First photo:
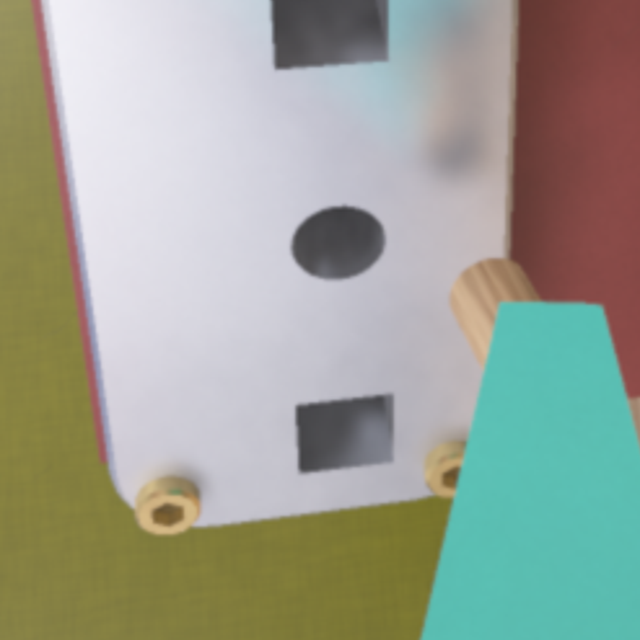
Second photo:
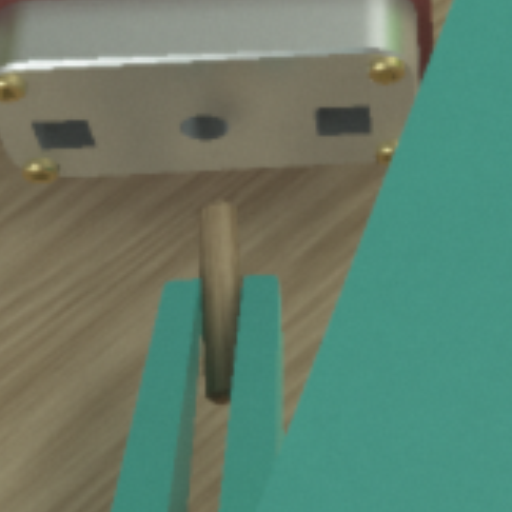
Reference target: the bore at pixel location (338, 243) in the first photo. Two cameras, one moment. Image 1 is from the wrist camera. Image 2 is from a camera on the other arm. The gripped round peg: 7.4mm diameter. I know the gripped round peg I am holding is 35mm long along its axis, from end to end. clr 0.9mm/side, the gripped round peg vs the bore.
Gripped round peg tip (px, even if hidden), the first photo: (484,285)
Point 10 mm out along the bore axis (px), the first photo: (348,315)
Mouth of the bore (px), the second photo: (204,128)
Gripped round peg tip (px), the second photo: (216,206)
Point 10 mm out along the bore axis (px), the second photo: (201,177)
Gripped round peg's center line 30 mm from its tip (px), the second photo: (225,370)
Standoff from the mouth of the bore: 9.5 mm
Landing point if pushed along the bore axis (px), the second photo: (219,160)
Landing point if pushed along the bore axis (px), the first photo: (467,220)

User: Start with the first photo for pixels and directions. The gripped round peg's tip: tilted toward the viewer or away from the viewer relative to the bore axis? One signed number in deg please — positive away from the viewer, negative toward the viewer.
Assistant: 4

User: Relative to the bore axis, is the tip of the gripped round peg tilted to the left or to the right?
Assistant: Left

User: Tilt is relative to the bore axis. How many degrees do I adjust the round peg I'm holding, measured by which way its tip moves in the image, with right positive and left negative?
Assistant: 10°
